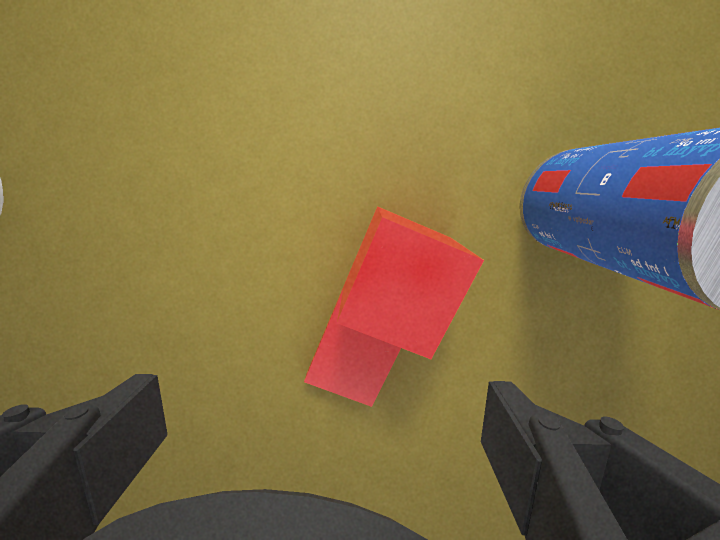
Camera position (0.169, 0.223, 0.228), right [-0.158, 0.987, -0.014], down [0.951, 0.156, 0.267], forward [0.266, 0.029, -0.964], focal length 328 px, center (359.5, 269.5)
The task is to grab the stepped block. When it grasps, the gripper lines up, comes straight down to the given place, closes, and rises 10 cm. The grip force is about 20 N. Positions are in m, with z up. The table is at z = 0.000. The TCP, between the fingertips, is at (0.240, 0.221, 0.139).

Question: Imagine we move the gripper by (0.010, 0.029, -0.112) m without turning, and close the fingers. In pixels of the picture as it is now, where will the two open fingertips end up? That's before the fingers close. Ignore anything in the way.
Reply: (308, 311) and (463, 314)

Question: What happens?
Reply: It's held firmly, and lifts cleanly.

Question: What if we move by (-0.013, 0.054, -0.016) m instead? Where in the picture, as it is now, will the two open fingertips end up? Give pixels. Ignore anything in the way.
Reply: (341, 368) and (627, 374)

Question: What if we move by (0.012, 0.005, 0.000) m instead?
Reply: (177, 438) and (488, 445)

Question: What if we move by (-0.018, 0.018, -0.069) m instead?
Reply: (279, 291) and (480, 294)

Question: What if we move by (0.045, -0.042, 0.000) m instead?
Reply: (43, 496) and (332, 502)

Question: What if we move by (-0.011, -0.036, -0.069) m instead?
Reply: (171, 286) and (372, 289)

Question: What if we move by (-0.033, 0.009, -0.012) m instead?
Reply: (210, 302) and (523, 307)

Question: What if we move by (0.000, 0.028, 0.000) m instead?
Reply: (249, 417) and (569, 424)

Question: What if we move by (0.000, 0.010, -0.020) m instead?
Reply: (221, 373) and (491, 379)
